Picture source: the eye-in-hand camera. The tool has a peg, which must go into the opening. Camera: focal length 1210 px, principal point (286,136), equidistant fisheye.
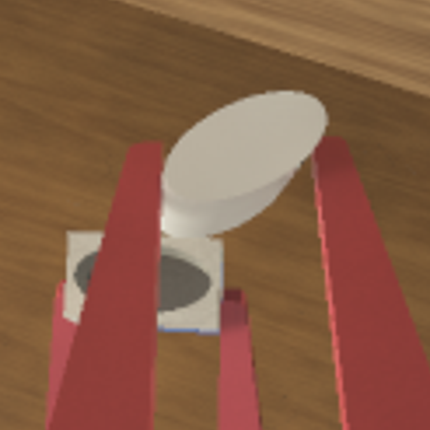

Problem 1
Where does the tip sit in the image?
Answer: (222,193)

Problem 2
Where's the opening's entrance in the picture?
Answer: (142,278)

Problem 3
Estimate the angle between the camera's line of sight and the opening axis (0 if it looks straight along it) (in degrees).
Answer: 8

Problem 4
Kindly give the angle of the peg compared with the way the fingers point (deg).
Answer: 48

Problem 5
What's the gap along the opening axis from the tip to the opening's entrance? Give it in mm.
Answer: Hard to tell when looking along the axis: probably 6 to 26 mm. A look from the side would settle it.

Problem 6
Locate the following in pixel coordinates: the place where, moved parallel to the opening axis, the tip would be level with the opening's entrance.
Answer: (223,207)

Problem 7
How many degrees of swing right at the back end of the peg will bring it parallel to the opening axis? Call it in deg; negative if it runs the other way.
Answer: -6

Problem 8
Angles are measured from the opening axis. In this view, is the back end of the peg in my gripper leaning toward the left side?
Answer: No

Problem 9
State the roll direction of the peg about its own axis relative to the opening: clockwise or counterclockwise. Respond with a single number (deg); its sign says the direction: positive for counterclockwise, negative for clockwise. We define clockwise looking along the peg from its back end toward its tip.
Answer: 30

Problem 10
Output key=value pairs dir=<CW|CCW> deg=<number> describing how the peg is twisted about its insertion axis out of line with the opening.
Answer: dir=CCW deg=30

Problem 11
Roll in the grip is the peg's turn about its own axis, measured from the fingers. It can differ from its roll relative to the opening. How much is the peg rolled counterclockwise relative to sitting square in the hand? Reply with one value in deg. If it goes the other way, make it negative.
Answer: 25

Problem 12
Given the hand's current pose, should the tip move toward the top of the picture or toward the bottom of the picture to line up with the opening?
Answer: Down

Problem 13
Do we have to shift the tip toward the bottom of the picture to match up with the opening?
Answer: Yes
